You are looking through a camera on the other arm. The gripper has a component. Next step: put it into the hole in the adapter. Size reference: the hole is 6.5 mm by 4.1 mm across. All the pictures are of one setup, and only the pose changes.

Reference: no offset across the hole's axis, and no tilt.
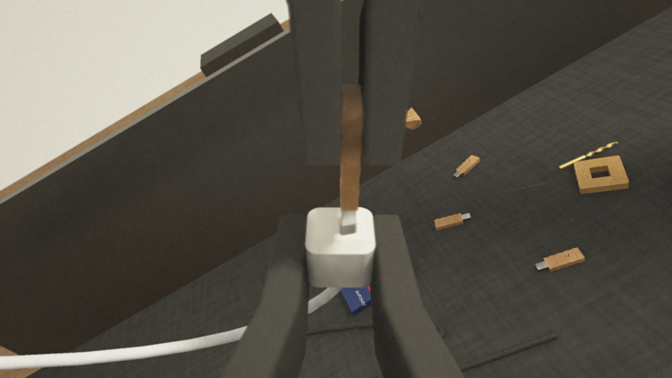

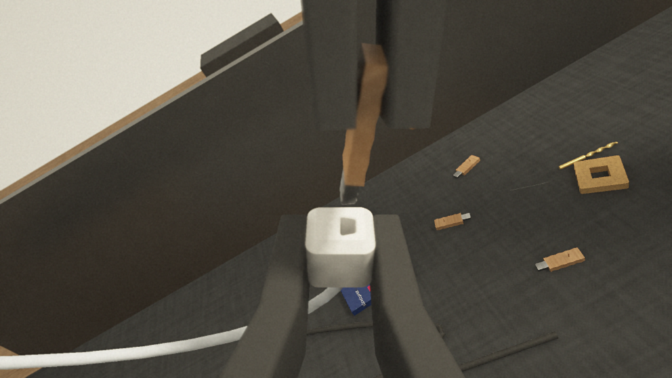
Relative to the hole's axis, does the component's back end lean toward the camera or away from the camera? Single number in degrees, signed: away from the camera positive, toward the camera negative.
2.7
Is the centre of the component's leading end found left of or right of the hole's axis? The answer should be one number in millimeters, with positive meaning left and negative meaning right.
0
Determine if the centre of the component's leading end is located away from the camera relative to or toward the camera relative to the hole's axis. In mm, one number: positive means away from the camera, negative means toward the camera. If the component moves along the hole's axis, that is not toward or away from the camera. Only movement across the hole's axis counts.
-2
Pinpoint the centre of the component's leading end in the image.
[347, 196]
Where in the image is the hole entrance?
[348, 225]
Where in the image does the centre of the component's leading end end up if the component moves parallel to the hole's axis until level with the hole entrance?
[347, 232]

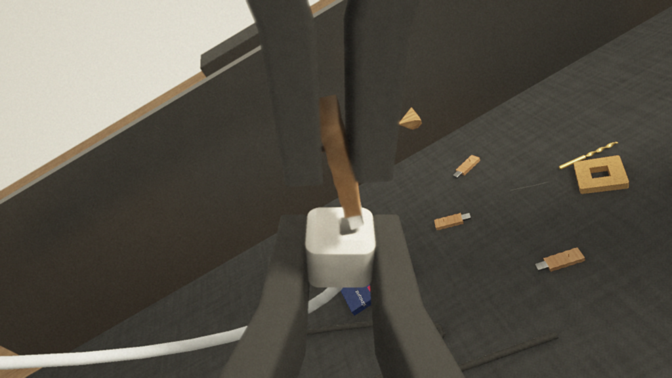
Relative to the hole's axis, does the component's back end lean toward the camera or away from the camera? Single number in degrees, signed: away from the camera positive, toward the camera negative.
-5.1
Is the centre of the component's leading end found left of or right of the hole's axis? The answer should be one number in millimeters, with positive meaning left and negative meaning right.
-2
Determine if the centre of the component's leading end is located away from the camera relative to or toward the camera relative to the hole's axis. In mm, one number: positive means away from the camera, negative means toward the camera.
0
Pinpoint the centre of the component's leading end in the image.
[356, 219]
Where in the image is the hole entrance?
[348, 225]
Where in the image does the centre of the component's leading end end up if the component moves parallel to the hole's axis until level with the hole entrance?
[356, 225]

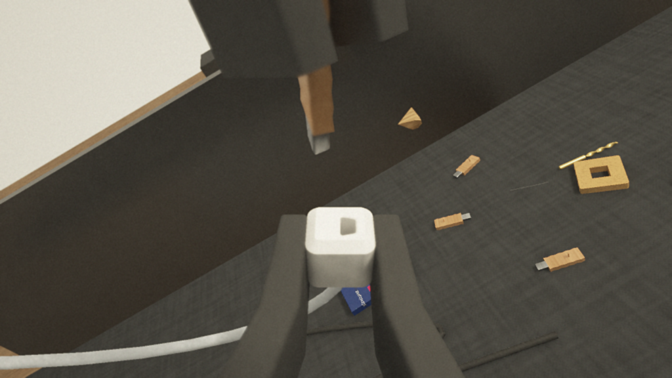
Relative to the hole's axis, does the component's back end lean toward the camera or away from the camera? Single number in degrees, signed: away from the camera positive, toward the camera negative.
-10.3
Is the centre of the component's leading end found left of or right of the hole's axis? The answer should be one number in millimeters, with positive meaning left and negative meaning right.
6
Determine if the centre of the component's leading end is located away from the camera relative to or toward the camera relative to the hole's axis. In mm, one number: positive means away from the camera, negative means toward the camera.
-2
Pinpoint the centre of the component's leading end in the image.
[319, 143]
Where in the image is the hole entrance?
[348, 225]
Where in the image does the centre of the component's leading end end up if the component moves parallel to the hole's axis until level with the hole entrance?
[322, 231]

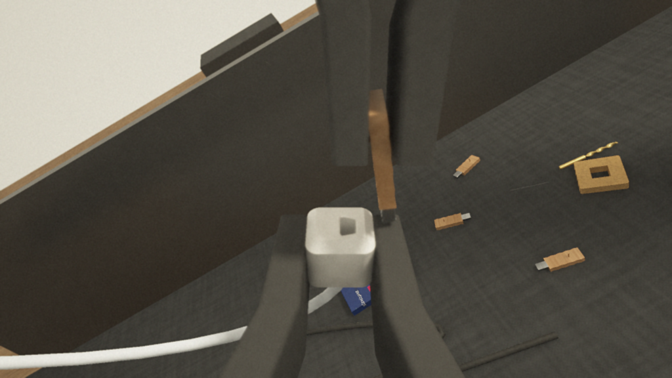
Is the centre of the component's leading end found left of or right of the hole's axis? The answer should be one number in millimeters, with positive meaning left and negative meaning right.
-10
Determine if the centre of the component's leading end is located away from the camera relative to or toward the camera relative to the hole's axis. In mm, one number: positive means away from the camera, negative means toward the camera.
4
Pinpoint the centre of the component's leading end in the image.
[388, 215]
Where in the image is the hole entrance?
[348, 225]
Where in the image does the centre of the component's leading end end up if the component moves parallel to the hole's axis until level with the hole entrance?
[388, 216]

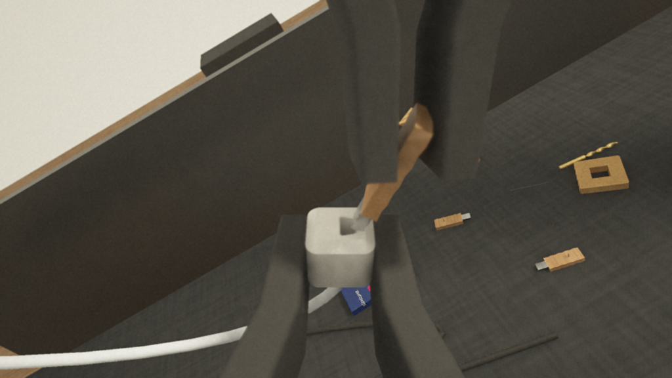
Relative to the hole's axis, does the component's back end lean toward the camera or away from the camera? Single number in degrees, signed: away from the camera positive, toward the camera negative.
-0.1
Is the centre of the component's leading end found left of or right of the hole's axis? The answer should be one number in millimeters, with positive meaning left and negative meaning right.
-3
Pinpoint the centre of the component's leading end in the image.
[358, 223]
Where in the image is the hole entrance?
[348, 225]
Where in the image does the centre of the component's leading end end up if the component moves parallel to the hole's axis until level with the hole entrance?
[358, 225]

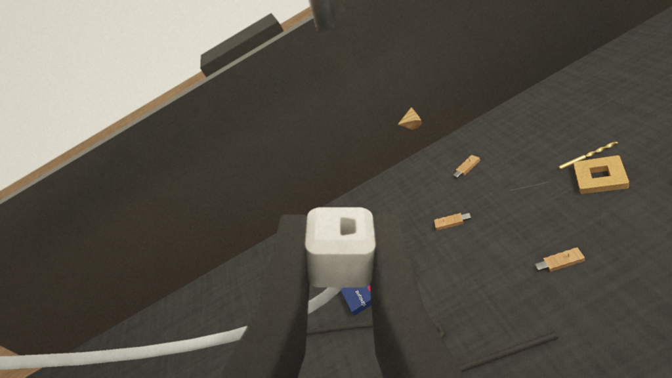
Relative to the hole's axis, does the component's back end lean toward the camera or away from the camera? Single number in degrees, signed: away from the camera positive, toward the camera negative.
-0.7
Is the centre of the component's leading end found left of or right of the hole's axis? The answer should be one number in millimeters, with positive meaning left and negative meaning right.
3
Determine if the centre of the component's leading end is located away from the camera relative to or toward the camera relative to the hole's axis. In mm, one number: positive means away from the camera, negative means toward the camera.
-1
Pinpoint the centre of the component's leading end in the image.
[333, 24]
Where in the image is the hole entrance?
[348, 225]
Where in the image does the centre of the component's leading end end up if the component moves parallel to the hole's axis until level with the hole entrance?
[334, 228]

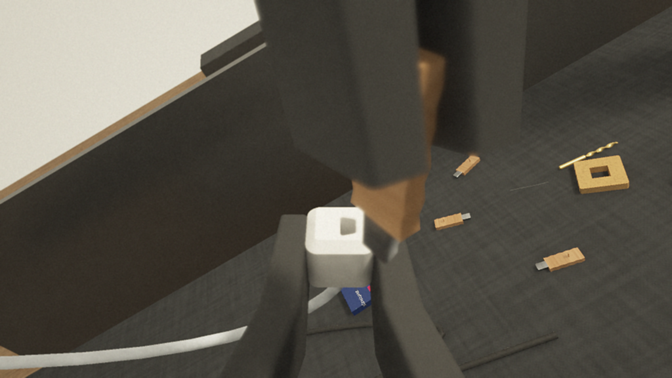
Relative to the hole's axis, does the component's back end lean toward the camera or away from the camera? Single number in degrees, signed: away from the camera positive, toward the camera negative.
1.0
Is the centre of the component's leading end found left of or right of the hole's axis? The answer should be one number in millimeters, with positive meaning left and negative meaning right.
-7
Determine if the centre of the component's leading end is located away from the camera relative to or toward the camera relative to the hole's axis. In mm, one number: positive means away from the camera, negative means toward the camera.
-26
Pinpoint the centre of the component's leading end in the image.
[380, 248]
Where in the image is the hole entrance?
[348, 225]
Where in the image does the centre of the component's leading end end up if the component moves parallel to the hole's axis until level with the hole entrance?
[372, 322]
